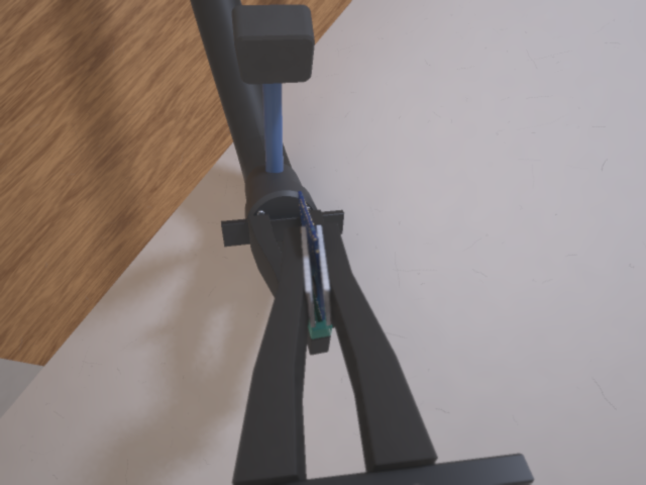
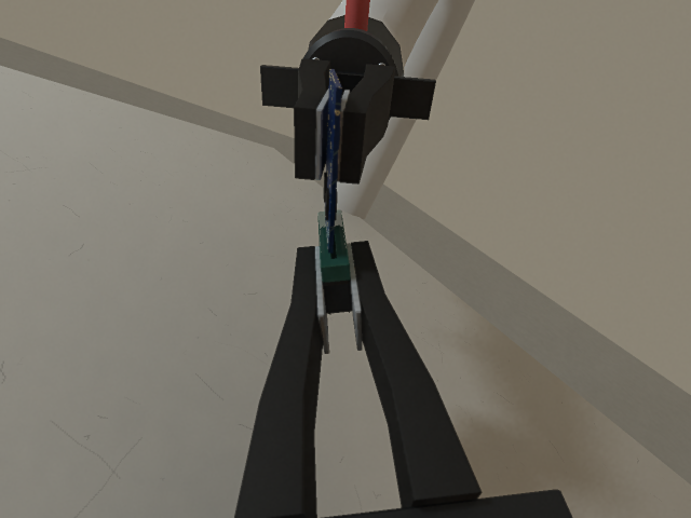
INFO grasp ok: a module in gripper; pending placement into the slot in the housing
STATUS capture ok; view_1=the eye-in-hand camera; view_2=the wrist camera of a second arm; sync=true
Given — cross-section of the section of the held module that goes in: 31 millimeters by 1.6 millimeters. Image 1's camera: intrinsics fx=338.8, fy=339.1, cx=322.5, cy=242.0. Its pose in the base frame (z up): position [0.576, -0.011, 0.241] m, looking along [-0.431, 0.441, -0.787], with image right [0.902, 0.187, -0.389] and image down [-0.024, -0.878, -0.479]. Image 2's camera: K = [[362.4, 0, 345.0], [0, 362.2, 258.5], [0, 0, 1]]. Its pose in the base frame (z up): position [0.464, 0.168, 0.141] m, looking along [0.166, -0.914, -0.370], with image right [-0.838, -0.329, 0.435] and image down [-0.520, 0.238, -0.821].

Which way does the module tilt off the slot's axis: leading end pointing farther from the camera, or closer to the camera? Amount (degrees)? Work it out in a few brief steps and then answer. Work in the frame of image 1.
If it were straight, the module would be seen about 39° from end-on
It's seen about 37° from end-on
Its back end leans 39 - 37 = 2° closer to the camera, so its leading end points farther from the camera
Answer: 2° farther
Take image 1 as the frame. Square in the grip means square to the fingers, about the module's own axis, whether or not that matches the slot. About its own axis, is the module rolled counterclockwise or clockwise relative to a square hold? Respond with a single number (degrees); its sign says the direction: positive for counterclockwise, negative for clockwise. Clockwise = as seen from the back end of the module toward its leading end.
9
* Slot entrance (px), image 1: [313, 296]
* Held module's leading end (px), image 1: [316, 295]
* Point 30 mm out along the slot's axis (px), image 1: [316, 253]
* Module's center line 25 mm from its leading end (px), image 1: [312, 261]
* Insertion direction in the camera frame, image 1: [-0.07, 0.74, 0.67]
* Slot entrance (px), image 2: [331, 234]
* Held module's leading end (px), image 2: [328, 230]
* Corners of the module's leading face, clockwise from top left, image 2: [324, 211], [328, 211], [332, 253], [328, 253]
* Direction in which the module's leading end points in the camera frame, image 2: [-0.07, 0.81, 0.58]
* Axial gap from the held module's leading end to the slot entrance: 1.6 mm
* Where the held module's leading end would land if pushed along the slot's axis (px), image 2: [328, 233]
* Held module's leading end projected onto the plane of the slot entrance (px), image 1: [315, 296]
